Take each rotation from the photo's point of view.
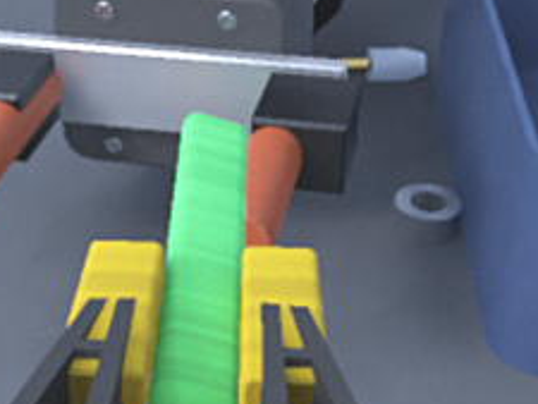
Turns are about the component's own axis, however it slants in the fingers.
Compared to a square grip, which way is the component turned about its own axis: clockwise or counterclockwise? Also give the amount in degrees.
Clockwise, 15.0 degrees

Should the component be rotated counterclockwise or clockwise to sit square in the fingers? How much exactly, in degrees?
Counterclockwise, 15.0 degrees
